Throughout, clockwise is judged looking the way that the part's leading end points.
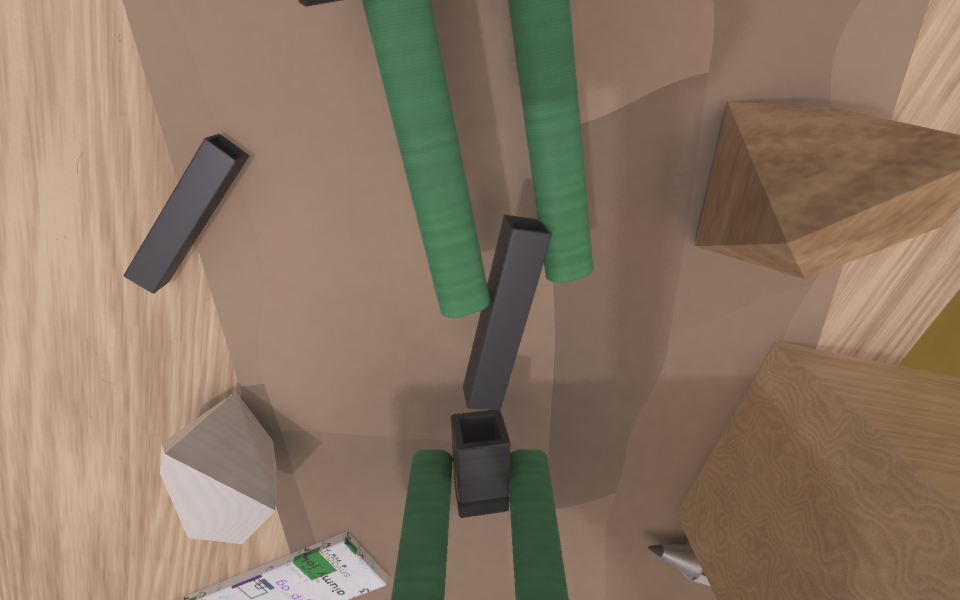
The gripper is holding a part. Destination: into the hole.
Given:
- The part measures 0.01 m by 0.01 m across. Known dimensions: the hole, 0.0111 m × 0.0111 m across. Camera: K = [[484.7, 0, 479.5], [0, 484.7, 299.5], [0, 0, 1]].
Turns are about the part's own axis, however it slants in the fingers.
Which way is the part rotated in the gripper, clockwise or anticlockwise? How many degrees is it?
Clockwise, 11 degrees
